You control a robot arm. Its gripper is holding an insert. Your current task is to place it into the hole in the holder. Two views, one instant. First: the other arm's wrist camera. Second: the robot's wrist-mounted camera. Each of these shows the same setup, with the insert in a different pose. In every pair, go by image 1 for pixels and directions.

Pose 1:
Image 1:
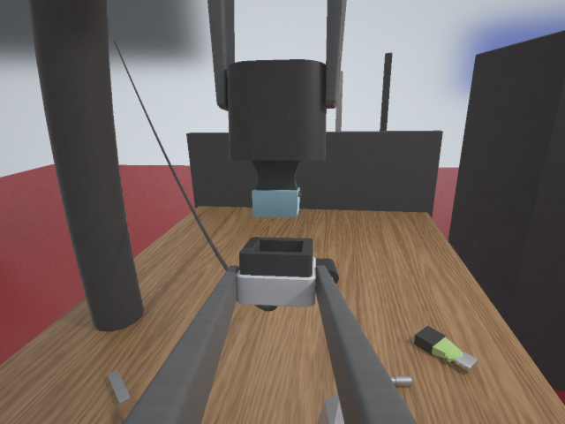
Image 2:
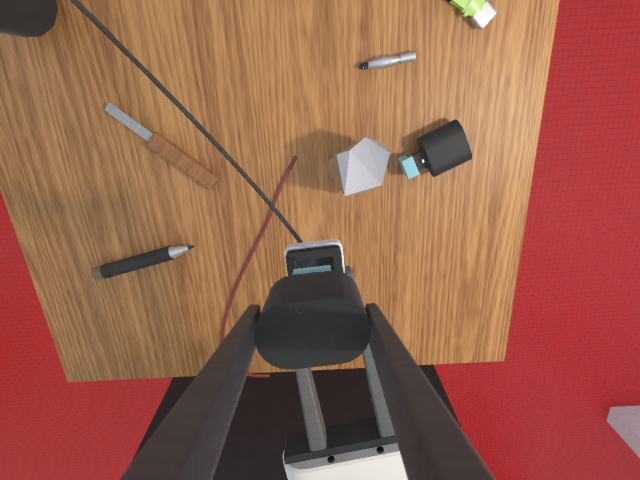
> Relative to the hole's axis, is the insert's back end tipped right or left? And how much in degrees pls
0.0°
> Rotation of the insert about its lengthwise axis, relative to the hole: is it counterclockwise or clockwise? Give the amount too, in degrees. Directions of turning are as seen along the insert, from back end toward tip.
0.0°
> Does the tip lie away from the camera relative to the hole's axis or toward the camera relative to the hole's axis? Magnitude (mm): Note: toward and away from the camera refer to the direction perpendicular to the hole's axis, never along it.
Away, 1 mm
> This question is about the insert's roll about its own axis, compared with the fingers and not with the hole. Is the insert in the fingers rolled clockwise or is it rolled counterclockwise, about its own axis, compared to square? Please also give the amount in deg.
Counterclockwise, 6.2°
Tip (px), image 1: x=277, y=213
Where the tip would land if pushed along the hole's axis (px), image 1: x=277, y=244
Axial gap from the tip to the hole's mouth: 16 mm

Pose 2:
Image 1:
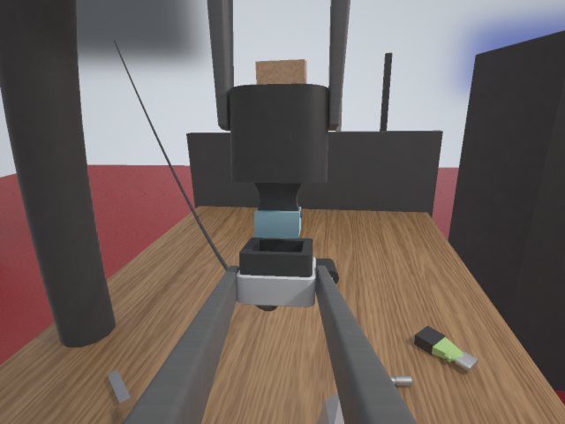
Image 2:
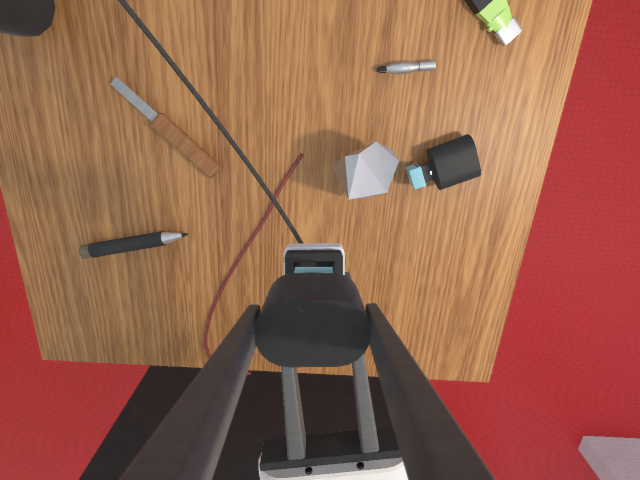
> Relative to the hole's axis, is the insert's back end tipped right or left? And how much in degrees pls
0.0°
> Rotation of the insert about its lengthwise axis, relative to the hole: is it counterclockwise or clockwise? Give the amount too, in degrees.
0.0°
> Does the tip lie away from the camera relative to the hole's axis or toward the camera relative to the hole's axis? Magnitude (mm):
0 mm
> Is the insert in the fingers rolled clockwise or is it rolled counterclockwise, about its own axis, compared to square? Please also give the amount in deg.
0.0°
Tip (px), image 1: x=278, y=233
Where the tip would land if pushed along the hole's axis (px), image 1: x=278, y=245
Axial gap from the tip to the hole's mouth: 6 mm

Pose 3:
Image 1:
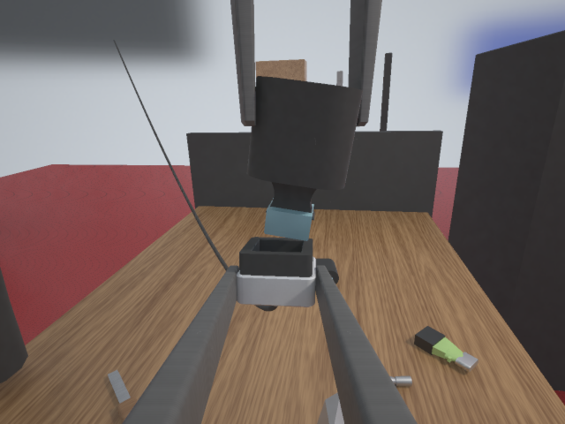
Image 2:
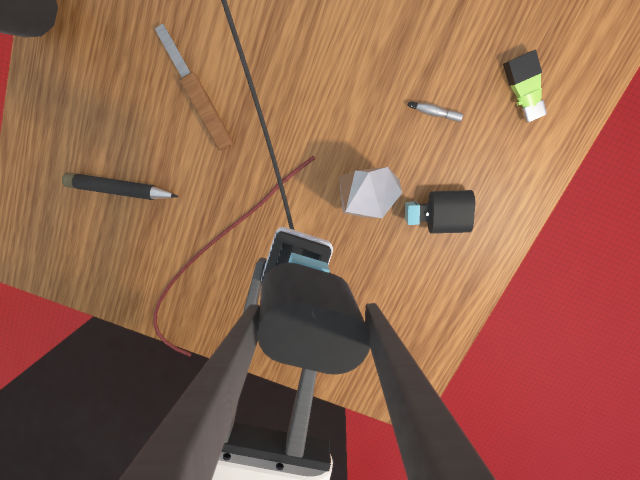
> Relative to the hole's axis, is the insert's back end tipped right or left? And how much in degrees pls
Right, 7.2°
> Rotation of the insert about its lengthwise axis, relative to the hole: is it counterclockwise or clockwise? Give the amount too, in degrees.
Clockwise, 1.0°
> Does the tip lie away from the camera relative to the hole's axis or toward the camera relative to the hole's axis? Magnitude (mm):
Toward, 1 mm
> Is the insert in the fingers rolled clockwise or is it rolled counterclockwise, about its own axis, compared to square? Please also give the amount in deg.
Clockwise, 20.1°
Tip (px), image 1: x=288, y=230
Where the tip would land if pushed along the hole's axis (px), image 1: x=288, y=245
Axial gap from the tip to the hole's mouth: 8 mm

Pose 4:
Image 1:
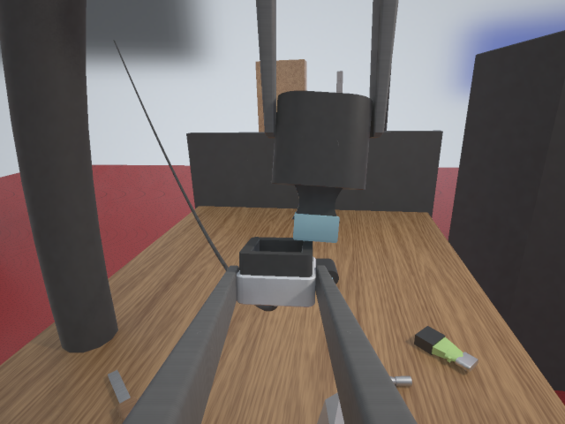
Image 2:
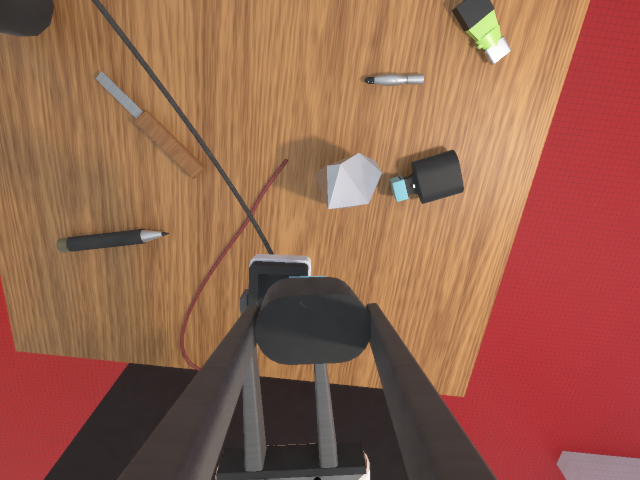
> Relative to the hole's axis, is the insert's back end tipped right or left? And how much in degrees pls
Right, 3.7°
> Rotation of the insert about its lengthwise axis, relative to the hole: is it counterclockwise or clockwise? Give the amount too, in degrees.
Counterclockwise, 3.2°
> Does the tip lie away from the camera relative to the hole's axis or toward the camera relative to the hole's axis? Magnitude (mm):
Away, 1 mm
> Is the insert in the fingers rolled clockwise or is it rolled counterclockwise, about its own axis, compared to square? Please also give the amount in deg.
Counterclockwise, 0.2°
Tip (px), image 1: x=313, y=238
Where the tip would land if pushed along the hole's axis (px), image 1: x=313, y=245
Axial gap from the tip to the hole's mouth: 3 mm

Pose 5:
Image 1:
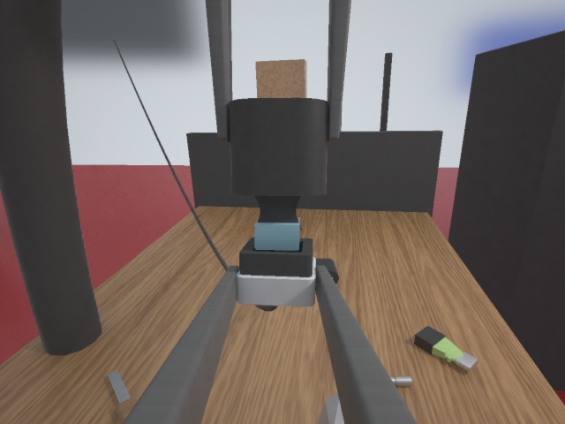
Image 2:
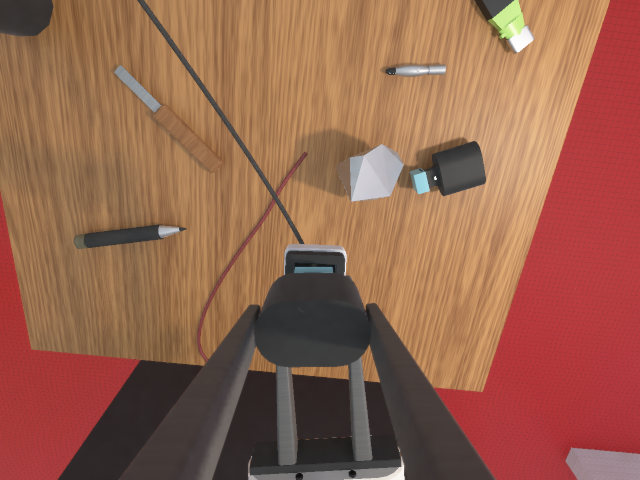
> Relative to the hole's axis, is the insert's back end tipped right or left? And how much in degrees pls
0.0°
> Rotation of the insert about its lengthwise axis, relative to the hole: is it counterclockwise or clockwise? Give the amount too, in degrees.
Counterclockwise, 2.7°
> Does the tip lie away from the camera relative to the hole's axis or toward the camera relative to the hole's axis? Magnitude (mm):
0 mm
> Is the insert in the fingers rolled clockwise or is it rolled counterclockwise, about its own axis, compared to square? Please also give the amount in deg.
0.0°
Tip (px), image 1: x=278, y=244
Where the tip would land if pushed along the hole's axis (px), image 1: x=278, y=245
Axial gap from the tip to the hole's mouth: 0 mm

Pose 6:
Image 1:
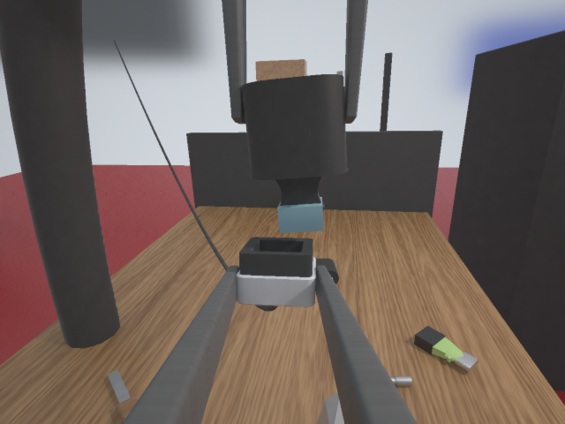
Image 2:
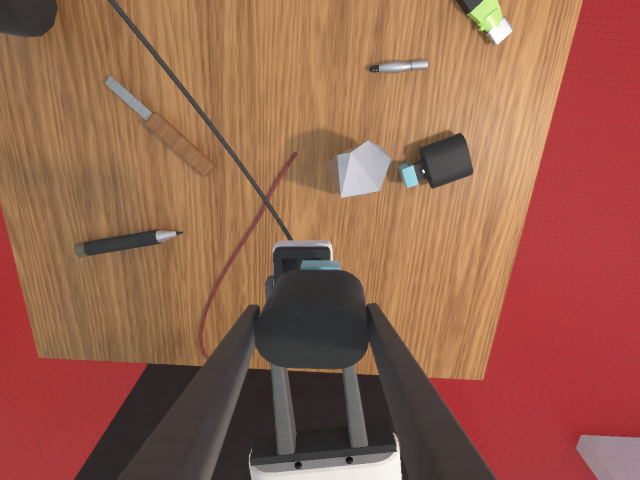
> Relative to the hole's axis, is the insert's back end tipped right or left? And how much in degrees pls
Left, 4.7°
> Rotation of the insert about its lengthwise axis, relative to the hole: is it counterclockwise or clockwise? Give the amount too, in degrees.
0.0°
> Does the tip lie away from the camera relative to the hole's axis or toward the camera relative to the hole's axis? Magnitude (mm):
Away, 2 mm
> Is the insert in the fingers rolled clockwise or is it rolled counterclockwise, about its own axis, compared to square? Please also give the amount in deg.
Counterclockwise, 0.2°
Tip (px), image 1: x=302, y=226
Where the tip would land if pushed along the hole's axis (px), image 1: x=302, y=244
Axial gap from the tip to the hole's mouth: 9 mm
